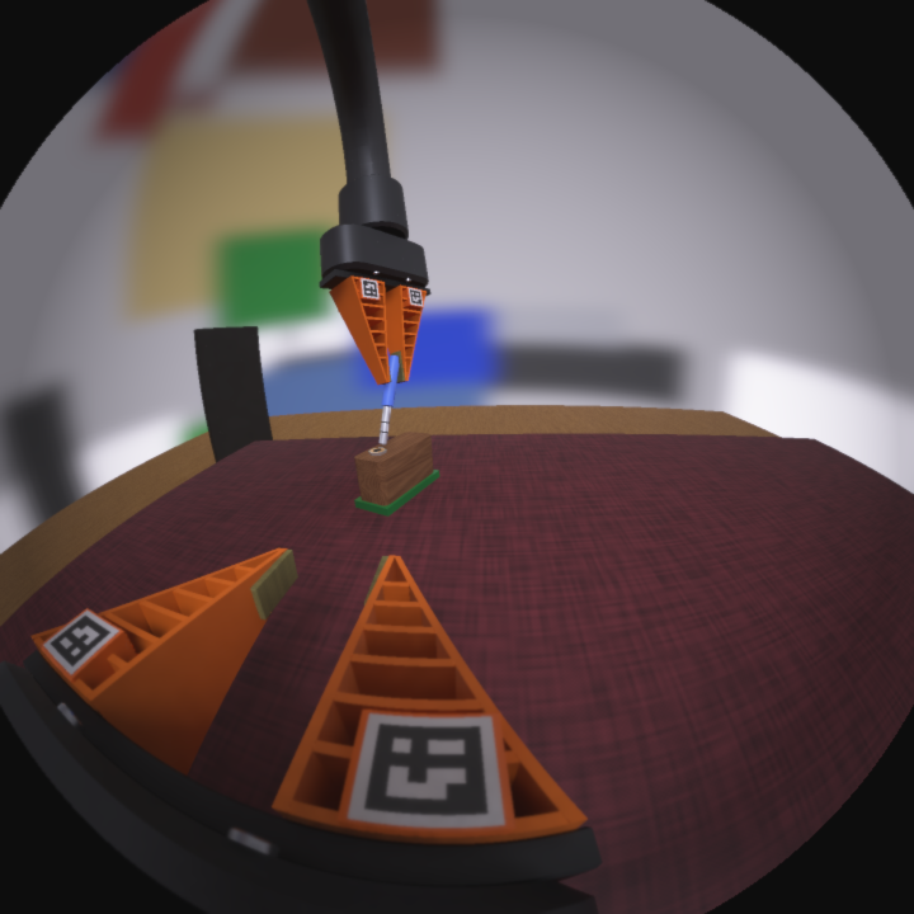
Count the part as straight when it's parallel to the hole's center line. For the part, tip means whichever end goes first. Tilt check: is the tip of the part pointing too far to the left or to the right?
left

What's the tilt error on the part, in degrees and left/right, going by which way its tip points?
13° left

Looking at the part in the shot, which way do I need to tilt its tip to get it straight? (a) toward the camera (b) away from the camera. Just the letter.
b

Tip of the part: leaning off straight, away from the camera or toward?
Toward

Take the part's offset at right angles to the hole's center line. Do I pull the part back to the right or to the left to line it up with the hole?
left

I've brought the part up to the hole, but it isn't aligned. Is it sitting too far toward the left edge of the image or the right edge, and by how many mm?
The right edge, 4.7 mm
